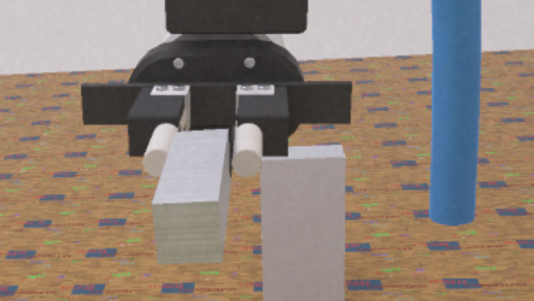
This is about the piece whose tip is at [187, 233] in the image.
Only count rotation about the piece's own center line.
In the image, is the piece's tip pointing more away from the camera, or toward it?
toward
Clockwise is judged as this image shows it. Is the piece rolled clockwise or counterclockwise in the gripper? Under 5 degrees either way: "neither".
neither
